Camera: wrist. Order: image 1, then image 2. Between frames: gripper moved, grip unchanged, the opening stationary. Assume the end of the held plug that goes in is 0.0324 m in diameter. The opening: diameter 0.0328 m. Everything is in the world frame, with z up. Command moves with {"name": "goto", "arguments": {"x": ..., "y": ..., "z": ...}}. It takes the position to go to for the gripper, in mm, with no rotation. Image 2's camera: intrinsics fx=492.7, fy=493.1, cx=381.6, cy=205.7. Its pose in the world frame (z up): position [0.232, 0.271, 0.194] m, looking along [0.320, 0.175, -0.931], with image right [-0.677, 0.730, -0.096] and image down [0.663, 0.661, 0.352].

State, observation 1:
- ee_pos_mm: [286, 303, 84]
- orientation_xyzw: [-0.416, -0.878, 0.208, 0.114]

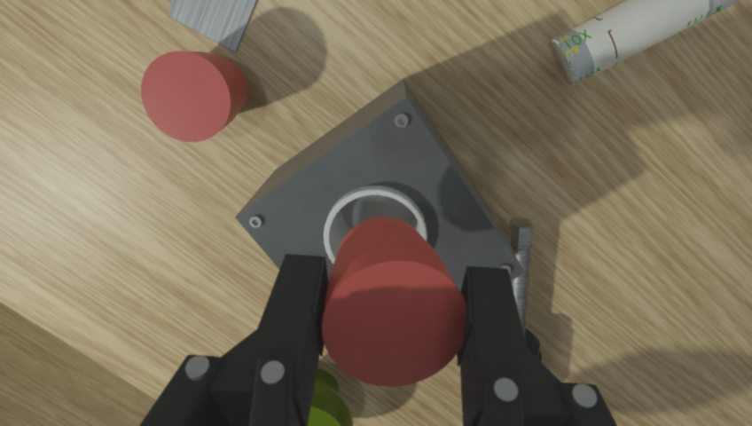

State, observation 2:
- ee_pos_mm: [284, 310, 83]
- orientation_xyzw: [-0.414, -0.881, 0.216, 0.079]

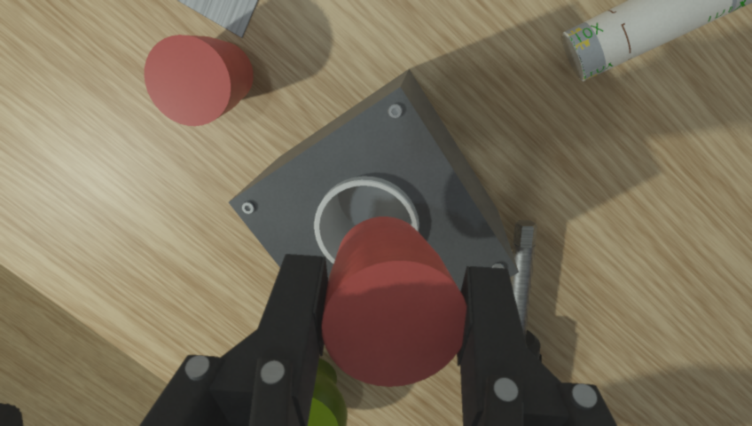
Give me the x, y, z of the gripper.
[284, 310, 83]
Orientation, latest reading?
[-0.414, -0.881, 0.216, 0.079]
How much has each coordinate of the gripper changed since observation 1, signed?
[-2, 7, -1]
